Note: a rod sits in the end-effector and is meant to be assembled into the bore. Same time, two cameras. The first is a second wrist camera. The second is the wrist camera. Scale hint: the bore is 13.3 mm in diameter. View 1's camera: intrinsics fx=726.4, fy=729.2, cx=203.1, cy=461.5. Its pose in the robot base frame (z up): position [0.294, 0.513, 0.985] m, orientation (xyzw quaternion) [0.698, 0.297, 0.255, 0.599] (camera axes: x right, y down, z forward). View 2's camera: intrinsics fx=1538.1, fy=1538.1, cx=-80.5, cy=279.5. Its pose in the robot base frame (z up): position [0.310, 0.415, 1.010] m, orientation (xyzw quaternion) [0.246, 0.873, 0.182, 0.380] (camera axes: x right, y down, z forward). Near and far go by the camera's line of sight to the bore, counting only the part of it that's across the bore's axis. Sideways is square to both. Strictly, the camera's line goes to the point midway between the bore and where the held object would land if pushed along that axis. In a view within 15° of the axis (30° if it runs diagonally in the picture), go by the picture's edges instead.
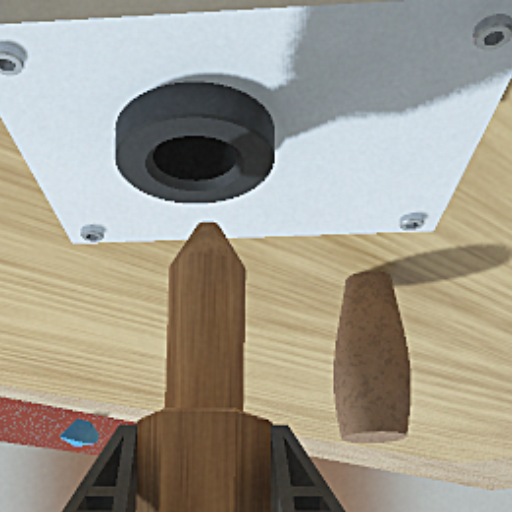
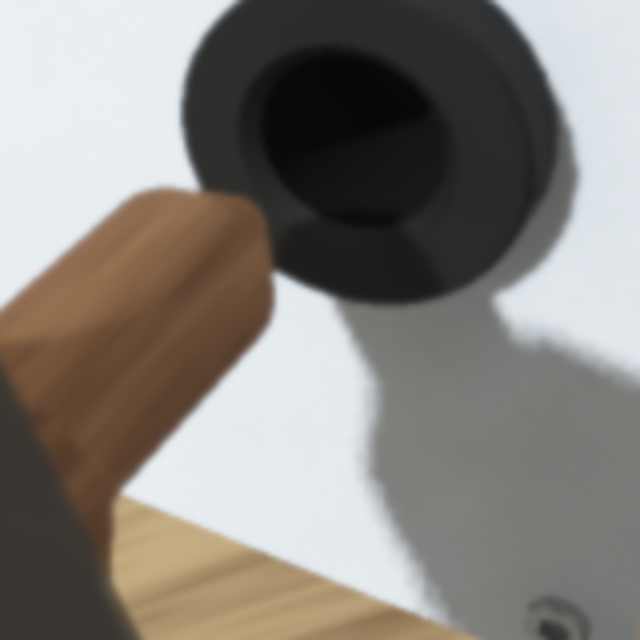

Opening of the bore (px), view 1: (194, 165)
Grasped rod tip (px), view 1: (208, 226)
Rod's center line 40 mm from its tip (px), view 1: (202, 475)
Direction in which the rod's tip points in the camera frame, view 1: [0.02, -0.99, 0.12]
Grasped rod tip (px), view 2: (240, 221)
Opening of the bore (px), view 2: (343, 151)
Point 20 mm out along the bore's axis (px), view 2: (210, 302)
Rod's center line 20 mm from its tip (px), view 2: (80, 377)
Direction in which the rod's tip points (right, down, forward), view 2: [0.60, -0.48, 0.64]
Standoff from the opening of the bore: 8.6 mm
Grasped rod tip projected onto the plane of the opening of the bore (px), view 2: (294, 162)
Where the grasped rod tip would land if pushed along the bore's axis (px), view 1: (208, 176)
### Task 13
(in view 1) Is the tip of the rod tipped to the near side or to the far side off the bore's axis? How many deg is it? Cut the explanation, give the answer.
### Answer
Near side, 2°
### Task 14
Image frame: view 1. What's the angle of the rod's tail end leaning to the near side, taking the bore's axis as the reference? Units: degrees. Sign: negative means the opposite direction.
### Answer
-2
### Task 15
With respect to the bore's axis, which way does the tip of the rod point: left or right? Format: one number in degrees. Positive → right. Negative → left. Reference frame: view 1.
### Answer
1
